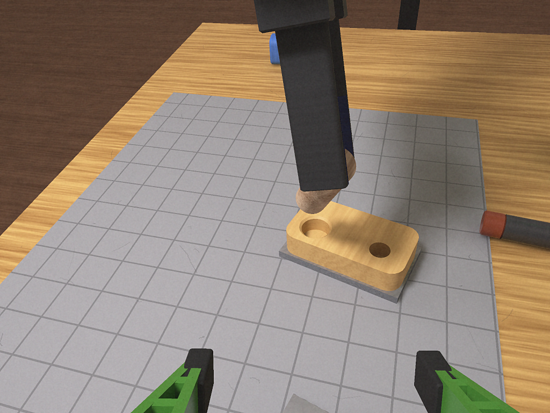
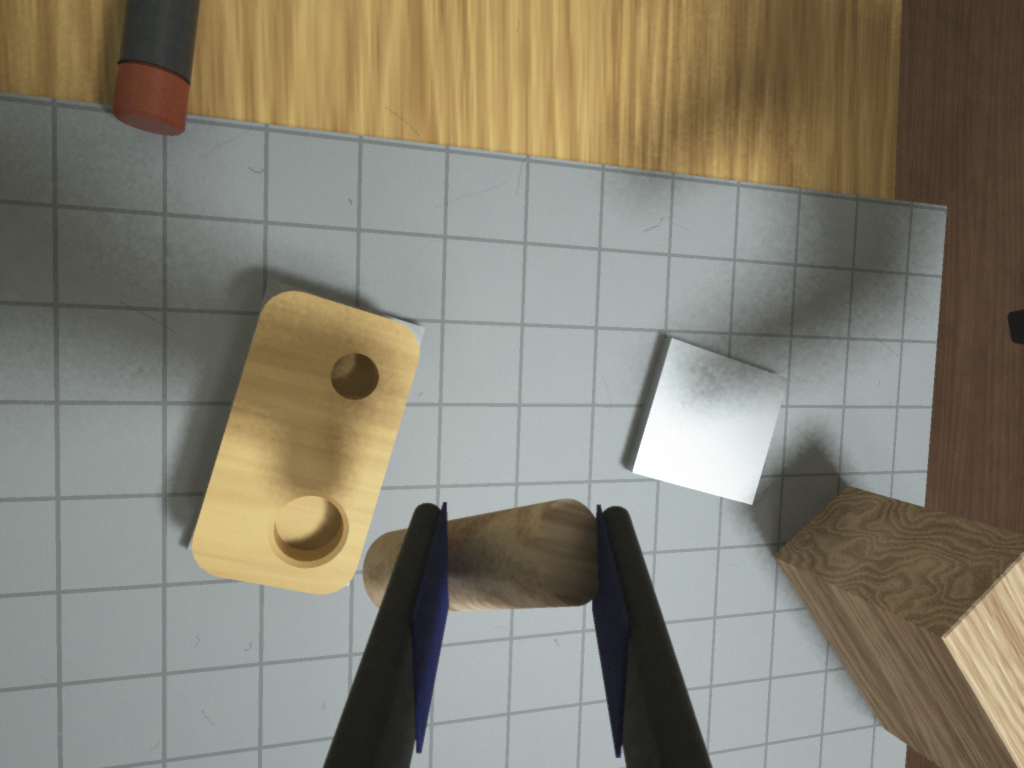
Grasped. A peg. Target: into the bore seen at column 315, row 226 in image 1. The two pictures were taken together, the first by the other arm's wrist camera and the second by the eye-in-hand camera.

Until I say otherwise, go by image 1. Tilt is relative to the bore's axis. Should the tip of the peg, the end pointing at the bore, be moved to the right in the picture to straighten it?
Yes

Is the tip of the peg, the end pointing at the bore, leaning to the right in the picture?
No

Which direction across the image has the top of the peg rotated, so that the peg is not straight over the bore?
Right

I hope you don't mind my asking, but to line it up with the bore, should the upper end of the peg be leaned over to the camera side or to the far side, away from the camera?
Far side

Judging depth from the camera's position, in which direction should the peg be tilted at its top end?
Away from the camera's position

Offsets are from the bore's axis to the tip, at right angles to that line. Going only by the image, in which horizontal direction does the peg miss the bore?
Leftward

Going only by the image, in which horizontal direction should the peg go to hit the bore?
Rightward

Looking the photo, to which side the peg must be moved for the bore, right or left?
Right

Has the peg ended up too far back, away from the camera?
No

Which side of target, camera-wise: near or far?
Near.
